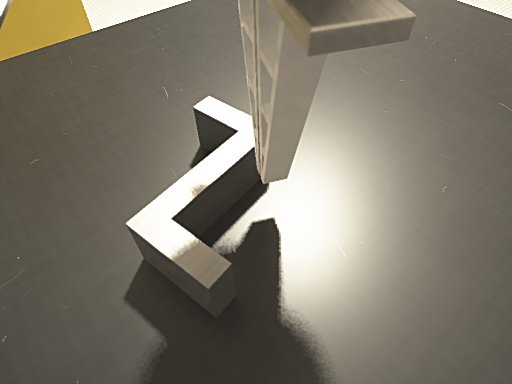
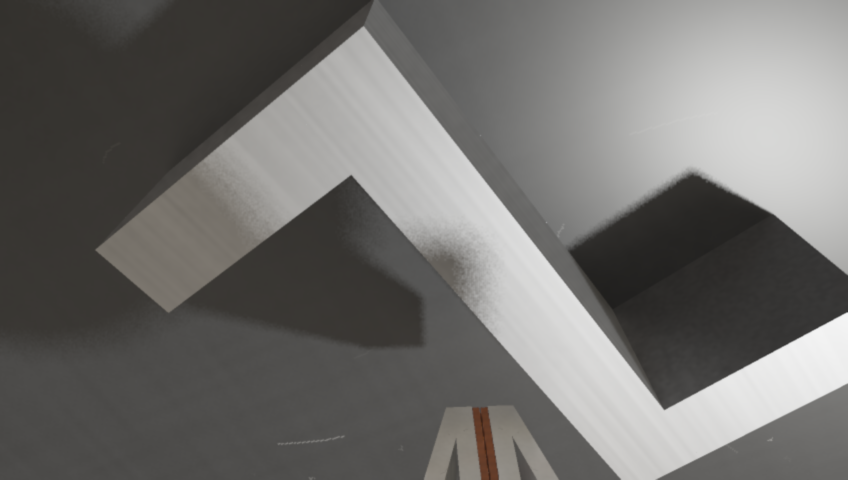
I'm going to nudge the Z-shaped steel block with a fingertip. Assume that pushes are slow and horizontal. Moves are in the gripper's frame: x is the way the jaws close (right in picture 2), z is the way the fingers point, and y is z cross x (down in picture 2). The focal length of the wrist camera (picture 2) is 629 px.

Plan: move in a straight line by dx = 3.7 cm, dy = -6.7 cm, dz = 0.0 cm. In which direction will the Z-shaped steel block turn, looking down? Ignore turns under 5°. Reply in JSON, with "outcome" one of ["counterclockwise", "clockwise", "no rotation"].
{"outcome": "counterclockwise"}

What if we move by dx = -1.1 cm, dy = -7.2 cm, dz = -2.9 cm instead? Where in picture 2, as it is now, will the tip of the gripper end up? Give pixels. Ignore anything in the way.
(407, 88)

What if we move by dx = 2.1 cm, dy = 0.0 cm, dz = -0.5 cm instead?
(595, 449)

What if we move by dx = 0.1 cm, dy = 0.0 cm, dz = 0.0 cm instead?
(483, 432)

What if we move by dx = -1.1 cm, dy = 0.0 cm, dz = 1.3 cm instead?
(420, 389)

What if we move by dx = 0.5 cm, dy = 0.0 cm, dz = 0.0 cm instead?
(507, 432)

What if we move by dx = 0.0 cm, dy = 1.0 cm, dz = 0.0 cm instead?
(478, 470)
